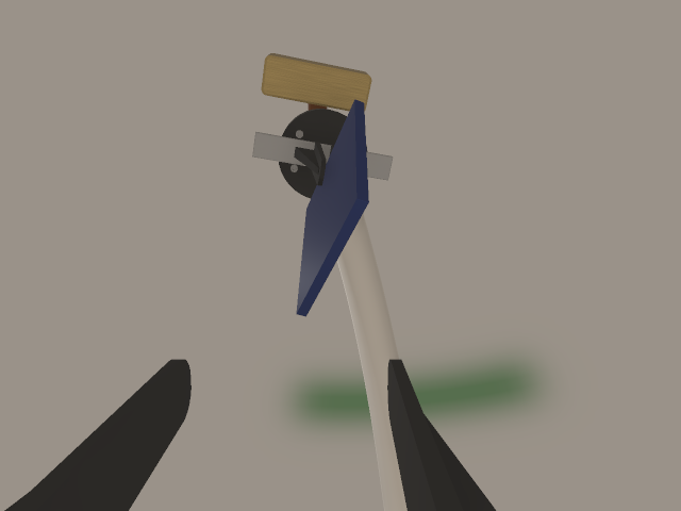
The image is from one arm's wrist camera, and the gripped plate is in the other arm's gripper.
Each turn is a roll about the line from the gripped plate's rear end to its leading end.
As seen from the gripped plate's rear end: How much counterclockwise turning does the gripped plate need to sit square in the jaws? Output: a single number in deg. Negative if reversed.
-10

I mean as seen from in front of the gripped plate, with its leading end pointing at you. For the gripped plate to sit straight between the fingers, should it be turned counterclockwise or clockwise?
Counterclockwise

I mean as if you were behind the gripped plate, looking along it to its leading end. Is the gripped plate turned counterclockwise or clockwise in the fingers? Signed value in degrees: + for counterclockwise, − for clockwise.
+10

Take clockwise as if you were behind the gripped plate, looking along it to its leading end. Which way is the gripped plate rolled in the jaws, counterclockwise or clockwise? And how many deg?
10 degrees counterclockwise

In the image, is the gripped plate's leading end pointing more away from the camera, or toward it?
Toward
